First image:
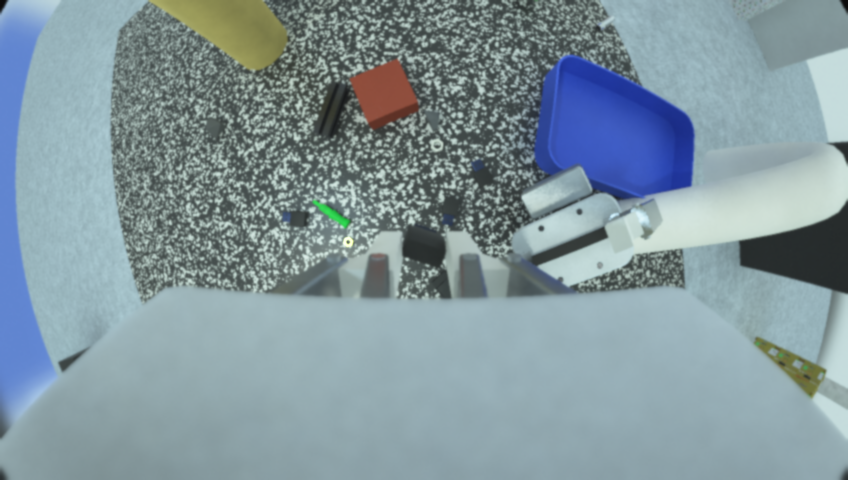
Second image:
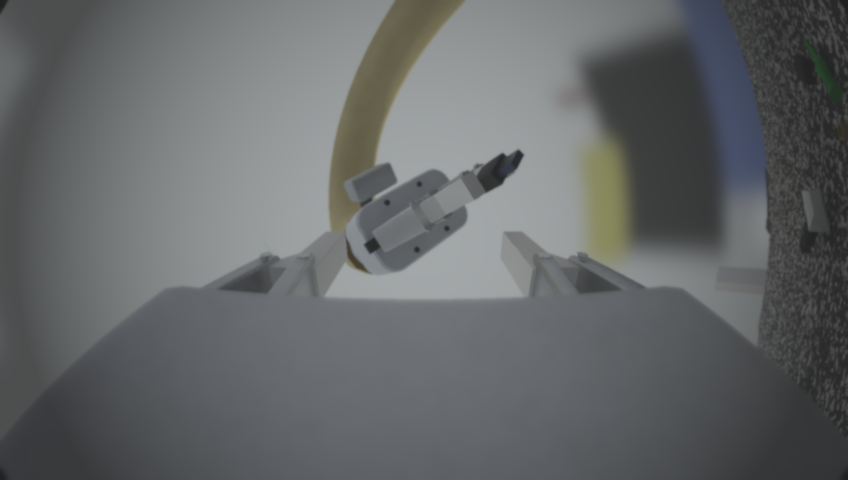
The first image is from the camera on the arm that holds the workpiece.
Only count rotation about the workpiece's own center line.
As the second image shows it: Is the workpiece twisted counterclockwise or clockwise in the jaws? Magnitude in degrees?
counterclockwise, 19.8 degrees
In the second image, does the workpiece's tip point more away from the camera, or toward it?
toward
